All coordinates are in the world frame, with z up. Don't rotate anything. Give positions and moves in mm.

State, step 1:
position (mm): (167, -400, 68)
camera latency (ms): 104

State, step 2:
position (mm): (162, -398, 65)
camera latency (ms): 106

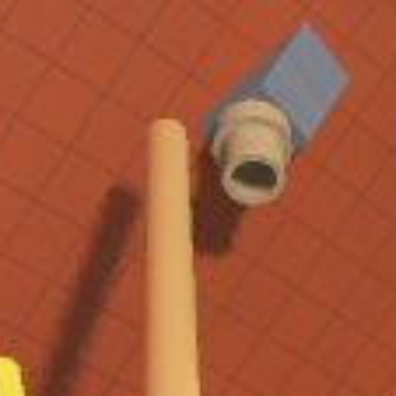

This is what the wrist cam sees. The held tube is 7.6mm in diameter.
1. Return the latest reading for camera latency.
106 ms
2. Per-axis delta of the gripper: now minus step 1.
(-5, 2, -3)
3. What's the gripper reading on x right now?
162
